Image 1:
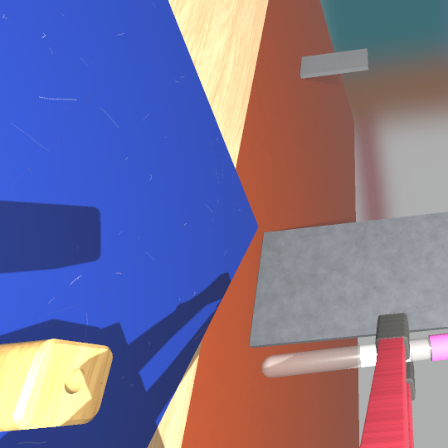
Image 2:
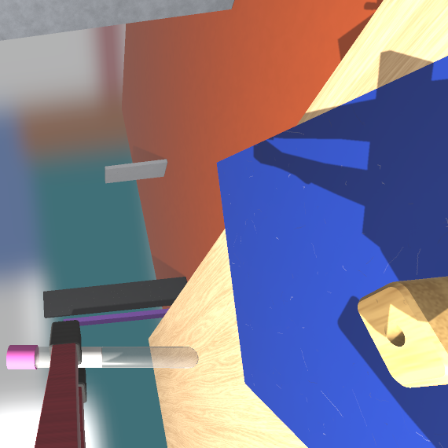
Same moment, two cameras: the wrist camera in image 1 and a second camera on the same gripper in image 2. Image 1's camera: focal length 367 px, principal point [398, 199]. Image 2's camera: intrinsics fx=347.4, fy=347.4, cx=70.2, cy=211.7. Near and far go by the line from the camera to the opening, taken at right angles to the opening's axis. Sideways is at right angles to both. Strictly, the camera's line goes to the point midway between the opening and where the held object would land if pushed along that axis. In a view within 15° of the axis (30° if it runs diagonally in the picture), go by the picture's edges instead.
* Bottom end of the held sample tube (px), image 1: [262, 367]
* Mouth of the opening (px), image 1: [75, 381]
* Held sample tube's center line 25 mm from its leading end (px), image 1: [324, 360]
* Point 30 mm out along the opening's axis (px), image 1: [144, 374]
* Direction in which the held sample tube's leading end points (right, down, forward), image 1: [-0.99, 0.09, -0.05]
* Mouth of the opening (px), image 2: [394, 334]
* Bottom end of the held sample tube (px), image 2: [198, 357]
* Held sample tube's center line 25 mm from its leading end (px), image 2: [137, 357]
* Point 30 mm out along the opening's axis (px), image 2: [320, 341]
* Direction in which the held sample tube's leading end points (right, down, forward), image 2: [0.99, -0.05, -0.12]
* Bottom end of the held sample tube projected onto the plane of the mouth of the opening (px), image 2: [400, 338]
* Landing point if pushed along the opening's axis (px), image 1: [69, 386]

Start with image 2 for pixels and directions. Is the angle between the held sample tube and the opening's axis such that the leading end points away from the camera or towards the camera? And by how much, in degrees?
2° towards

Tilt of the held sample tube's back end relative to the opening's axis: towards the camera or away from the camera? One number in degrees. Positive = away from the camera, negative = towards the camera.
2

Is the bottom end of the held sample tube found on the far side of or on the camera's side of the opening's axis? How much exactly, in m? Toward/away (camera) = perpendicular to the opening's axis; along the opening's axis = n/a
0.002 m to the camera's side

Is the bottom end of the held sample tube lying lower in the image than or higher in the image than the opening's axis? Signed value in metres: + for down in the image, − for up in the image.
0.002

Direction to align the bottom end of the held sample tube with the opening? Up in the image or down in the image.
Up
